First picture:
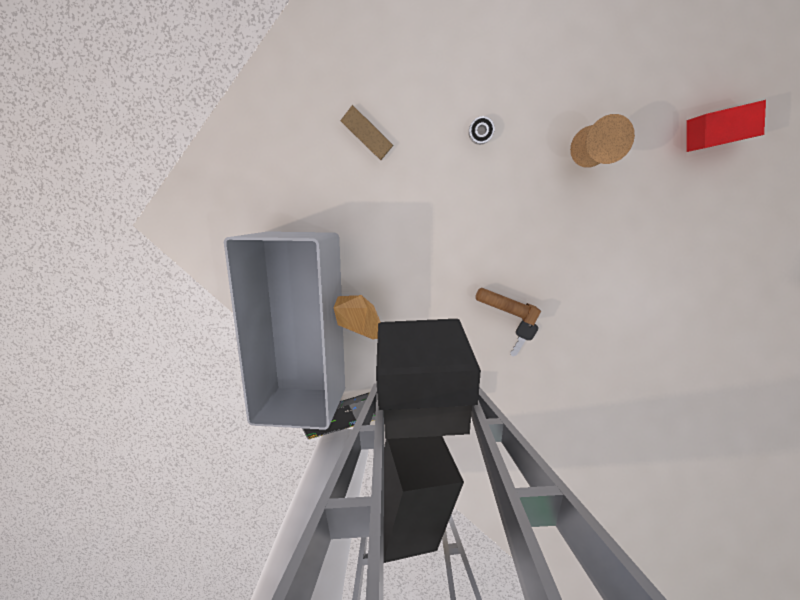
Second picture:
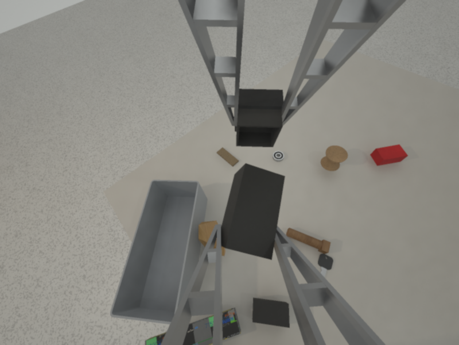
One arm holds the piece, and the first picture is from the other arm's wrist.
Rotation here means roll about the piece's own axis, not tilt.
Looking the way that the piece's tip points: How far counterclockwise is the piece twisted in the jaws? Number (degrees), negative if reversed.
-14
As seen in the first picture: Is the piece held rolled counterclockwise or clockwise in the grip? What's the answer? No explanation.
counterclockwise
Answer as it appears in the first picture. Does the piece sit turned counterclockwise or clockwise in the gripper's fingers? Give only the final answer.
counterclockwise
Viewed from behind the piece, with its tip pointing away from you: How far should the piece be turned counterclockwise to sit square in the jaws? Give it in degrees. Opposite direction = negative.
14
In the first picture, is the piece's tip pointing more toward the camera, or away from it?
toward
